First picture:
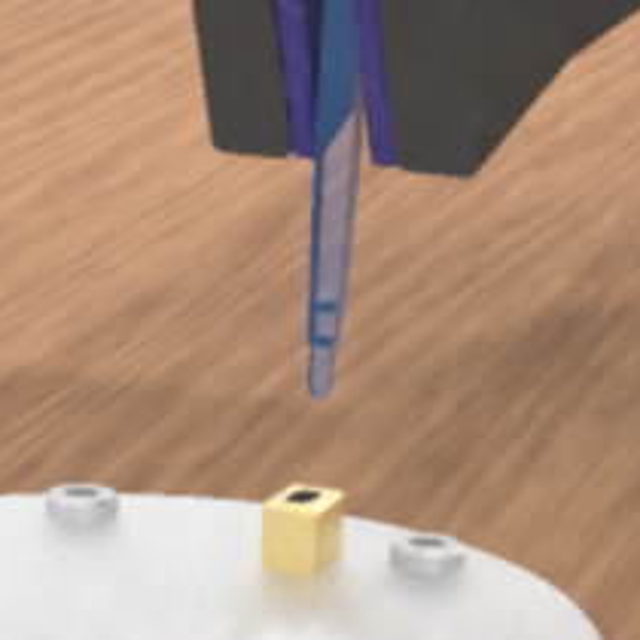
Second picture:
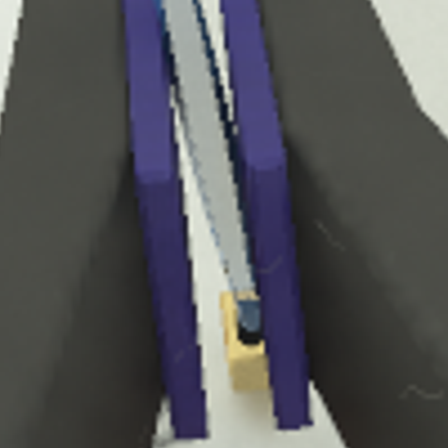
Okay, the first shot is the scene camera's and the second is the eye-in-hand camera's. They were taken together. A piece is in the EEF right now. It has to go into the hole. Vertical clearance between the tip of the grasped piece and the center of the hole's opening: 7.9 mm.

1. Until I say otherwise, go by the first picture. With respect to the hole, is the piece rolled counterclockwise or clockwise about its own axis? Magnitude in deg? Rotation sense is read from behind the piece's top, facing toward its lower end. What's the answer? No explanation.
Counterclockwise, 12 degrees
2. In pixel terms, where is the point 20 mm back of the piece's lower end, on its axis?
(337, 164)
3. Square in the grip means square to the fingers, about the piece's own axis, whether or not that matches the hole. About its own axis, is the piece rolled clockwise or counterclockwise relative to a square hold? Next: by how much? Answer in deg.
Counterclockwise, 12 degrees
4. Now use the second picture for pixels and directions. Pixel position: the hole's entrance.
(249, 322)
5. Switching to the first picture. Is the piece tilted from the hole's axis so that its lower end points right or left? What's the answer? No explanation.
Left
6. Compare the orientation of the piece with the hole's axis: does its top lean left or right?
Right
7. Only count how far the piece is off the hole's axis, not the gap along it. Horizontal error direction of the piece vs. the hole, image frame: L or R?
R
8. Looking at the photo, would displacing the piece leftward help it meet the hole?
Yes
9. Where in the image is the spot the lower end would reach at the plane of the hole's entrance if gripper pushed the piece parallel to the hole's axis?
(317, 486)
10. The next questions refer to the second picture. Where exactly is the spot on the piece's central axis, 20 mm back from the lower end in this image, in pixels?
(221, 193)
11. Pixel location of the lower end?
(250, 317)
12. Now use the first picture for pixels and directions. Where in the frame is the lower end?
(320, 396)
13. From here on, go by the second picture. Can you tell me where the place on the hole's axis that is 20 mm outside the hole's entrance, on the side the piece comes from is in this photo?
(233, 205)
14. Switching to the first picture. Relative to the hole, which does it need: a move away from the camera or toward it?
toward
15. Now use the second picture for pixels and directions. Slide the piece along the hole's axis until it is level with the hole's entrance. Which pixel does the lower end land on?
(256, 360)
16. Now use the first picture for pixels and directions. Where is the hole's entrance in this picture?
(303, 496)
